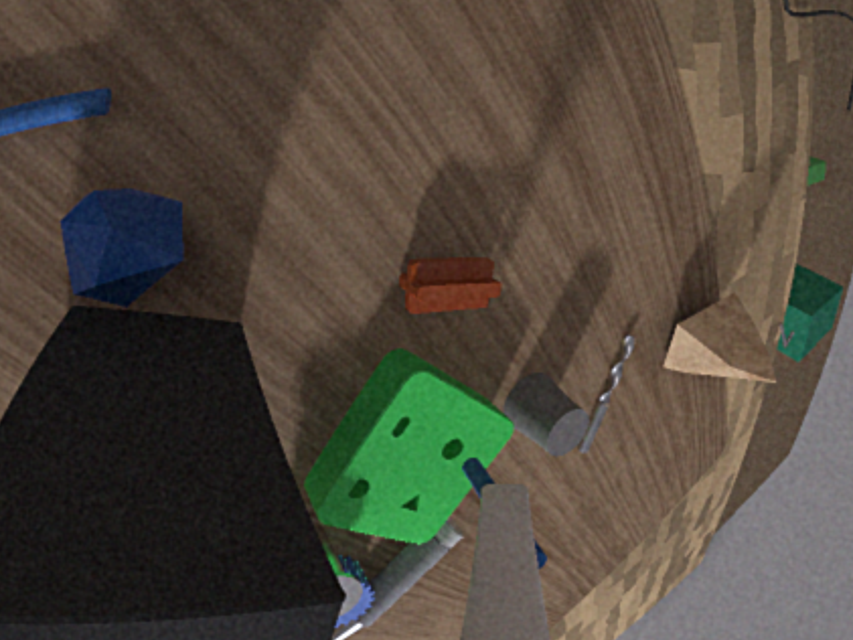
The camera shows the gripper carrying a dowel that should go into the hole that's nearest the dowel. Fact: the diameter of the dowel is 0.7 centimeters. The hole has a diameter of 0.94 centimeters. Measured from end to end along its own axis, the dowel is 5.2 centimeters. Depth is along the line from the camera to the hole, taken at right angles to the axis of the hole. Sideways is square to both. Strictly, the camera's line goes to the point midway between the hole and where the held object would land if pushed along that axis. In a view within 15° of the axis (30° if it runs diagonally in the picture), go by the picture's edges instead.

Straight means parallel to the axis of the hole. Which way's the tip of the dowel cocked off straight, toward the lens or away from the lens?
Away
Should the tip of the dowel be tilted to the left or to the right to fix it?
The tip should be tilted to the left.
